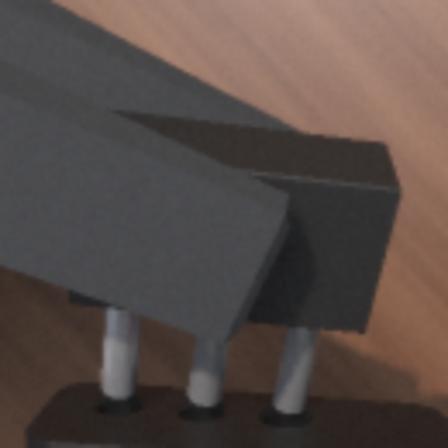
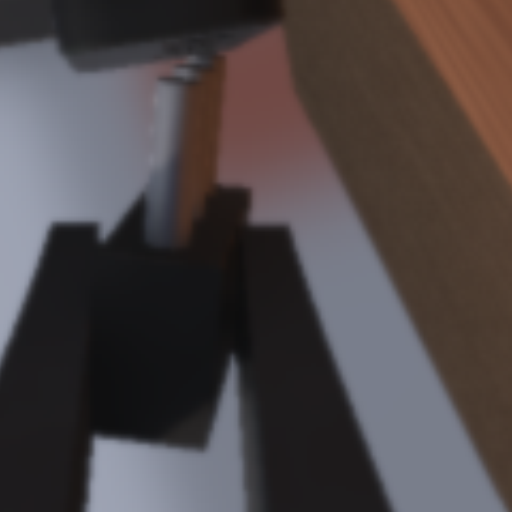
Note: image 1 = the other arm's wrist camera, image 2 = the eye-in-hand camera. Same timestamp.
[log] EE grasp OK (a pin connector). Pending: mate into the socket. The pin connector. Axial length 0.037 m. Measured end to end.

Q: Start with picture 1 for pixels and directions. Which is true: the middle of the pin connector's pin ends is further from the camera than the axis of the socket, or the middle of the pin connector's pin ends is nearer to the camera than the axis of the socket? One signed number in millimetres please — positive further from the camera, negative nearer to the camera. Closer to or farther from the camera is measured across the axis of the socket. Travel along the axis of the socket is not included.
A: 0.0
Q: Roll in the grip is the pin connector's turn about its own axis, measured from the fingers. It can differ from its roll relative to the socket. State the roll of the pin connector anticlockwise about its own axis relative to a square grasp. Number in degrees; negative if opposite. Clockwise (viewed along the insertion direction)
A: 8.2
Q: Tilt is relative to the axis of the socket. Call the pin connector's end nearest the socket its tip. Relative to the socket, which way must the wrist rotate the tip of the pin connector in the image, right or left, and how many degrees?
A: Right, 6.9 degrees
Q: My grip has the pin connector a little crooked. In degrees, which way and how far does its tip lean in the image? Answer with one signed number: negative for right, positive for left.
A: 6.9°
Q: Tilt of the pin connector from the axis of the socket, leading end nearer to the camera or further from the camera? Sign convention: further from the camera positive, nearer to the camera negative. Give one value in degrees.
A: 14.2
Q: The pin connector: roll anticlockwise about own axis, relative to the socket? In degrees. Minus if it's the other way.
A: 11.6
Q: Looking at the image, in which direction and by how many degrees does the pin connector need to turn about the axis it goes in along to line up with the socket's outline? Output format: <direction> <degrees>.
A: clockwise 11.6
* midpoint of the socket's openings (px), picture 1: (201, 410)
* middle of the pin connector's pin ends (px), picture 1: (204, 395)
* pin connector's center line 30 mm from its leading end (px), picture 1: (232, 200)
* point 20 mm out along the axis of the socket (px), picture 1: (199, 272)
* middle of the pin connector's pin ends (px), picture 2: (194, 67)
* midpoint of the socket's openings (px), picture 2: (191, 46)
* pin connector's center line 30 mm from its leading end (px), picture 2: (174, 325)
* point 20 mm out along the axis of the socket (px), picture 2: (218, 226)
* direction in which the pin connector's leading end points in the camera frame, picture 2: [0.07, -0.97, -0.24]
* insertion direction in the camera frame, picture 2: [-0.15, -0.98, -0.09]
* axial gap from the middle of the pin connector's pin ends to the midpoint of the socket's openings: 2.2 mm
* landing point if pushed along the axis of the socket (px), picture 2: (191, 46)
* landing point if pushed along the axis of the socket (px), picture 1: (204, 410)
